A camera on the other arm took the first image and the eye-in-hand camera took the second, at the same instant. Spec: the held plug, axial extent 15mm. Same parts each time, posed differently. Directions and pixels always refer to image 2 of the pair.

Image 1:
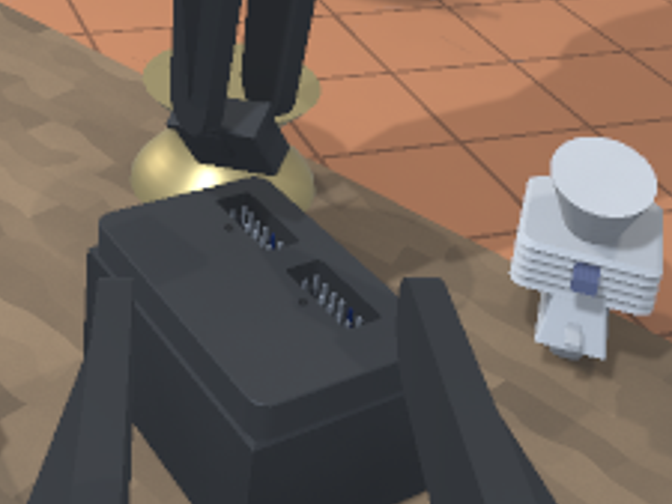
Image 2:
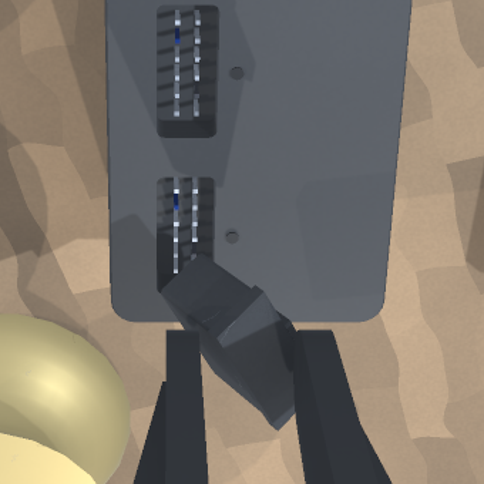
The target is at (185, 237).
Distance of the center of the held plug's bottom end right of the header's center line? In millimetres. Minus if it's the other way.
2.8

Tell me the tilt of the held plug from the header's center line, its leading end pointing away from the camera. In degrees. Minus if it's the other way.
1

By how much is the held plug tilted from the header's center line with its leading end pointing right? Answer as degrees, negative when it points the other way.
-34

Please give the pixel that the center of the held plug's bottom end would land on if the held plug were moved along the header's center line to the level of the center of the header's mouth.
(204, 256)

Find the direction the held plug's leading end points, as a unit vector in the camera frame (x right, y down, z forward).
[-0.55, -0.29, 0.78]

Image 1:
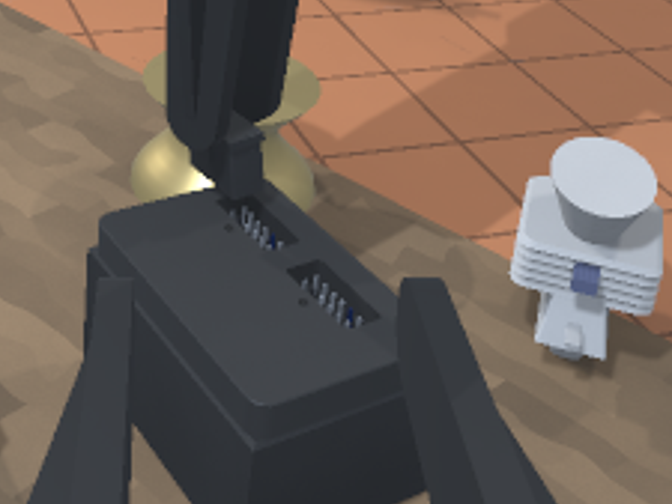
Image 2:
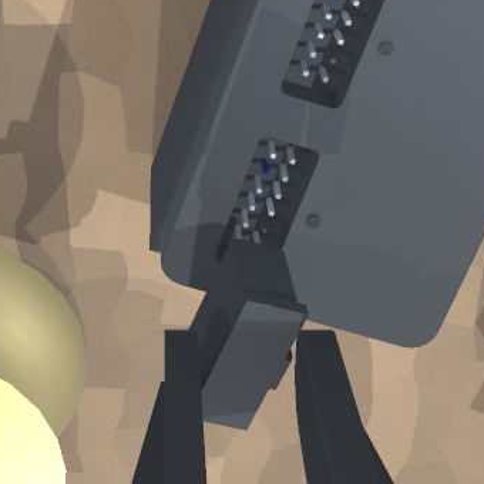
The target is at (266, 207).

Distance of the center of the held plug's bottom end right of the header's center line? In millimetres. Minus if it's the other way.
-6.8

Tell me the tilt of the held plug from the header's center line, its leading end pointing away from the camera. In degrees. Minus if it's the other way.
-9

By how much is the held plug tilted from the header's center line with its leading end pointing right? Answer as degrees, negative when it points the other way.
-3

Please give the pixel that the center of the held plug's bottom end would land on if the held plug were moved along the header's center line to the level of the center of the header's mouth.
(231, 285)

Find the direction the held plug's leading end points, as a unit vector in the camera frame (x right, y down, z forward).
[-0.08, -0.49, 0.87]

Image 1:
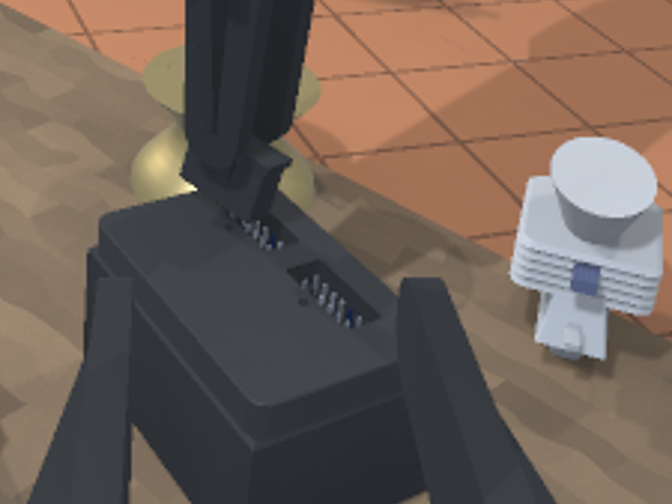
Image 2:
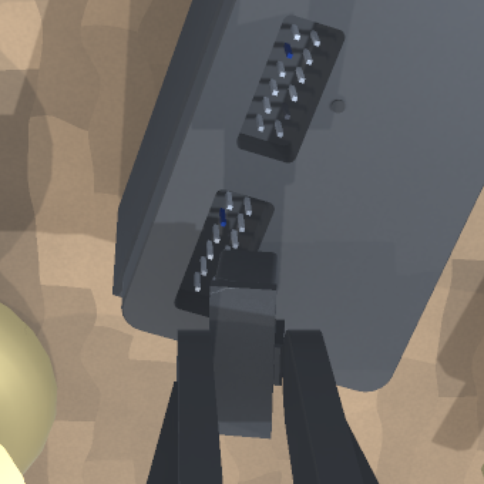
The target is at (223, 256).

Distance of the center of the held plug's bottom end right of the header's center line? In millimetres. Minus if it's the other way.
2.6

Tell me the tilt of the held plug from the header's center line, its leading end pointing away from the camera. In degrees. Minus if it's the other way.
8

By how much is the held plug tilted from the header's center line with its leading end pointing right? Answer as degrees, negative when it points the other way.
7

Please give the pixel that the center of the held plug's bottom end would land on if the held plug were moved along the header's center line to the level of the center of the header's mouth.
(245, 298)

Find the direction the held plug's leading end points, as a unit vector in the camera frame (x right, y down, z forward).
[0.13, -0.24, 0.96]

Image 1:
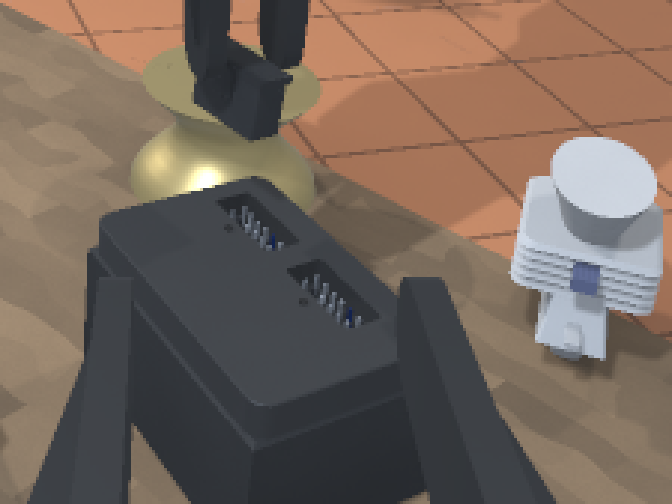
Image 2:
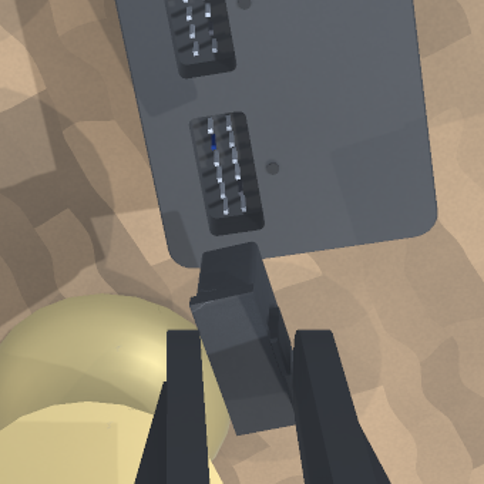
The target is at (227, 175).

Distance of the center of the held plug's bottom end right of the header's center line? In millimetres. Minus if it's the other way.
2.2

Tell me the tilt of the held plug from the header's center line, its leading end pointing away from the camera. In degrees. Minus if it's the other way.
0

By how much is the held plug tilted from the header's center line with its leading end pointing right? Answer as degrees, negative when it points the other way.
4

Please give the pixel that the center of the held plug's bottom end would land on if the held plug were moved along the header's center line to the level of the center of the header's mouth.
(244, 236)

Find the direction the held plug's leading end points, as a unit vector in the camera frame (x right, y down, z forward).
[0.11, -0.38, 0.92]

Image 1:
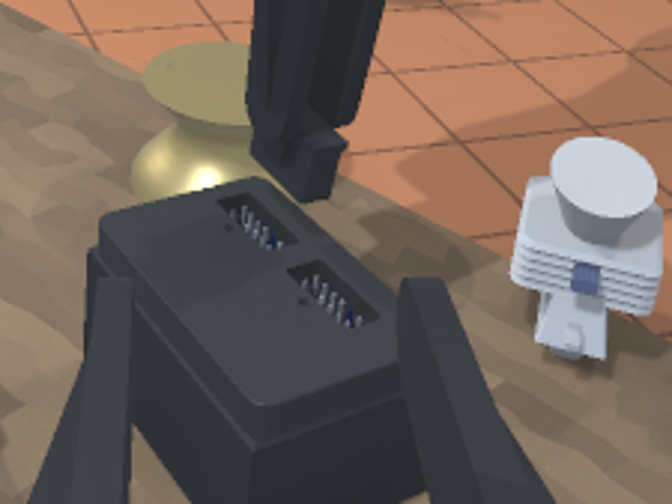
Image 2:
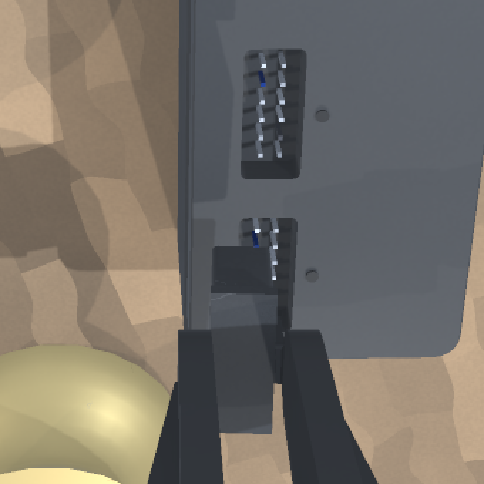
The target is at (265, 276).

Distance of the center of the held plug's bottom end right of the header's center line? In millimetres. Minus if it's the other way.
-4.8

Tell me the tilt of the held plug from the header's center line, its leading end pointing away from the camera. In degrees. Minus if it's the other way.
5

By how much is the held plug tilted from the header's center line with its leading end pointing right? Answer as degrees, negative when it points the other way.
3

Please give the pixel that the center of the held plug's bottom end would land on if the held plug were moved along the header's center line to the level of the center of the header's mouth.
(232, 263)

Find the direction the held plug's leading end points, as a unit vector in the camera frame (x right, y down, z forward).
[0.04, -0.34, 0.94]
